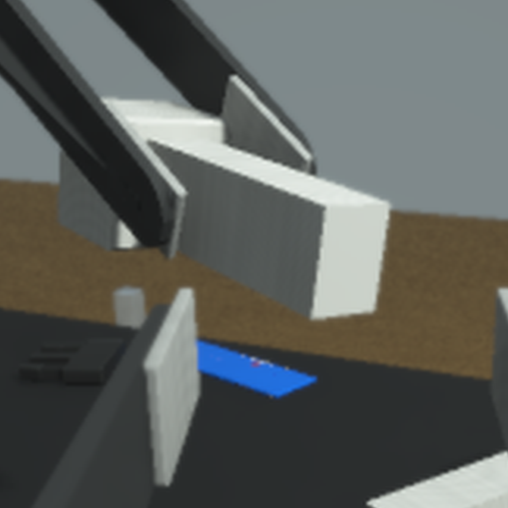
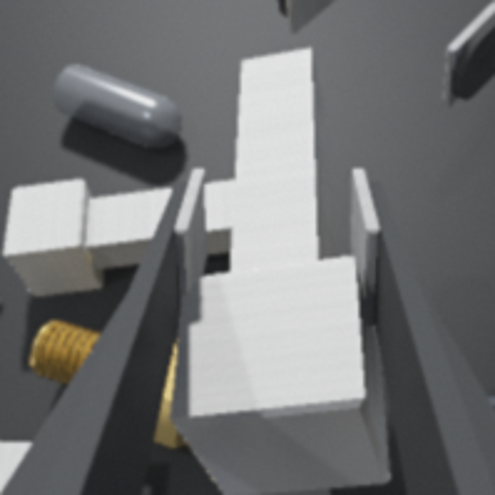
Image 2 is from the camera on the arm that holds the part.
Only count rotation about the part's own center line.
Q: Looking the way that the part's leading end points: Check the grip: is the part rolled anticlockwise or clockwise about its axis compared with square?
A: anticlockwise
